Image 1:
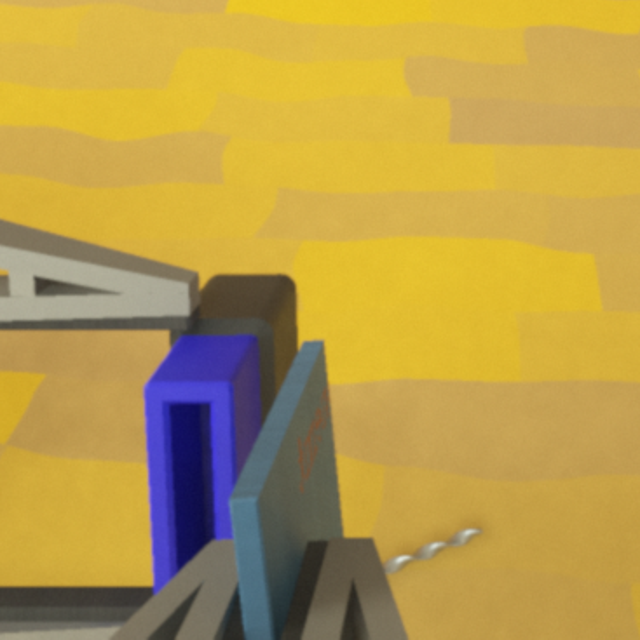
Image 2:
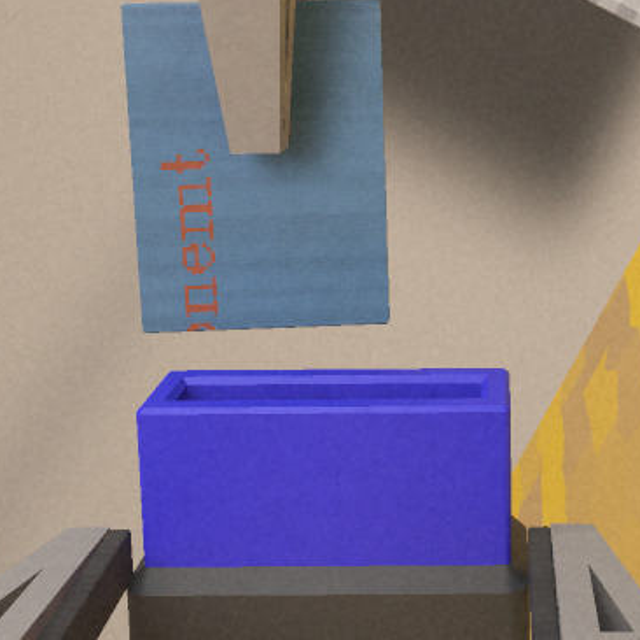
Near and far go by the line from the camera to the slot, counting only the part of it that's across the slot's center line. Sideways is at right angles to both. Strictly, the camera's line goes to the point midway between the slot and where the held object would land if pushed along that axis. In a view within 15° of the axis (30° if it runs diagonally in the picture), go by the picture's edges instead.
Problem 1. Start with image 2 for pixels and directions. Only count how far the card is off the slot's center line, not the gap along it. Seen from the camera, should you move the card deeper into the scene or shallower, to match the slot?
Shallower
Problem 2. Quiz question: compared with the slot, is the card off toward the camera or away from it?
Away from it
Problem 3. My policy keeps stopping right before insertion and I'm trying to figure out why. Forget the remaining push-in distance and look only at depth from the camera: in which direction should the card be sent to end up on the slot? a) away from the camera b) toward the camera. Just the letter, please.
b
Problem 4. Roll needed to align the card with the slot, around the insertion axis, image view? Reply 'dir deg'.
cw 4
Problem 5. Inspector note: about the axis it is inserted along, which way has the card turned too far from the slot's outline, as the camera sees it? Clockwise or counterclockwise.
counterclockwise
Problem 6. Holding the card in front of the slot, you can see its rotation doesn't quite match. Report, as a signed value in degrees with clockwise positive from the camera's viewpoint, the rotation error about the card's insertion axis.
-4 degrees
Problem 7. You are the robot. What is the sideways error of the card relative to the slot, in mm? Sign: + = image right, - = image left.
-5.5 mm
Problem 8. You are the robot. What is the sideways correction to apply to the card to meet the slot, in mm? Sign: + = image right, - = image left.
+5.5 mm
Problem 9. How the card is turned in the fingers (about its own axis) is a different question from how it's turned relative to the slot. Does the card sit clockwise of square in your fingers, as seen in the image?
No
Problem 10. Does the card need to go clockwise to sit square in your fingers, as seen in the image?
Yes
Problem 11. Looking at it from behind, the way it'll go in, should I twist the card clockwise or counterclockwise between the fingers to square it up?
clockwise
